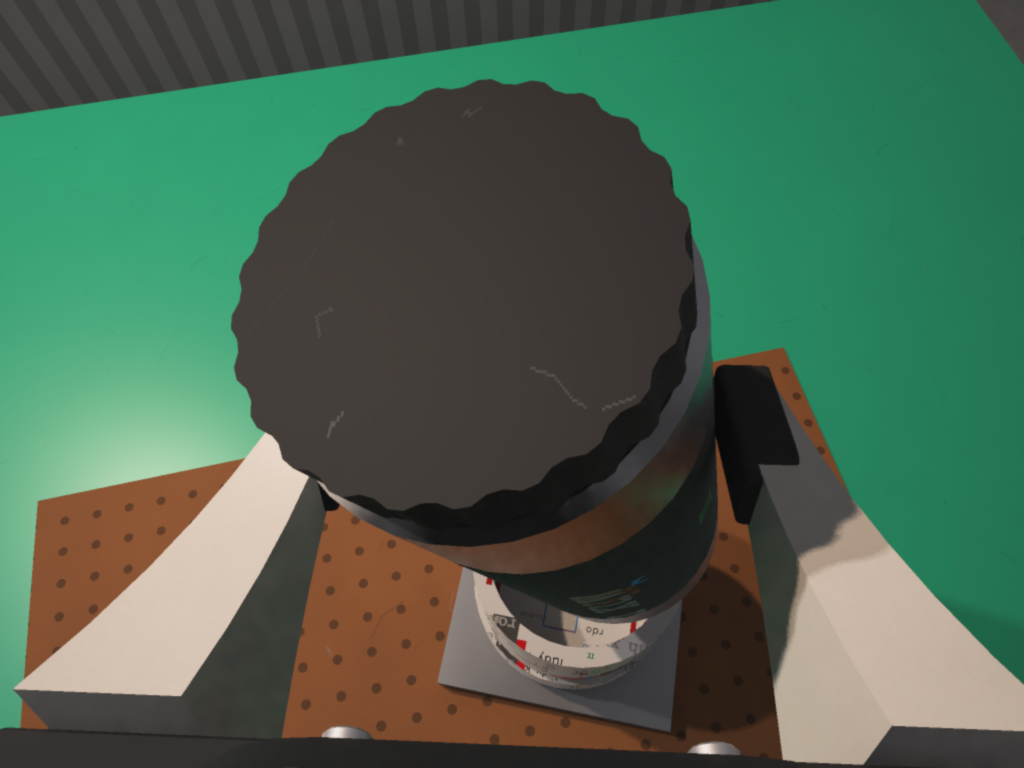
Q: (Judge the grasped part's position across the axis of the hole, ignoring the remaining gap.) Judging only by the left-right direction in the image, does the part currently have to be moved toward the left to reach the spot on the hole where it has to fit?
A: Yes
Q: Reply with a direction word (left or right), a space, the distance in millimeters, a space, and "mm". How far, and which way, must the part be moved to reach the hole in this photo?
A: left 7 mm
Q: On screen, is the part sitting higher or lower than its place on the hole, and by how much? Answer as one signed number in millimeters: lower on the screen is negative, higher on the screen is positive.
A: -1 mm
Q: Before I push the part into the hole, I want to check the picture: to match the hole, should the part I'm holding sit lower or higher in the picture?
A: higher
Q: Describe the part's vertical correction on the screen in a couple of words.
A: Move it up
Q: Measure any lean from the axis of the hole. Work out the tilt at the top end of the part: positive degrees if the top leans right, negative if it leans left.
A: -13.9°
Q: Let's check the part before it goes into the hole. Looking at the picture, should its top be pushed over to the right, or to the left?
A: Right
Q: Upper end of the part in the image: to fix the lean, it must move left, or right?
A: right
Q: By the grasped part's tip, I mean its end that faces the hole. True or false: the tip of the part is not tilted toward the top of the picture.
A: False
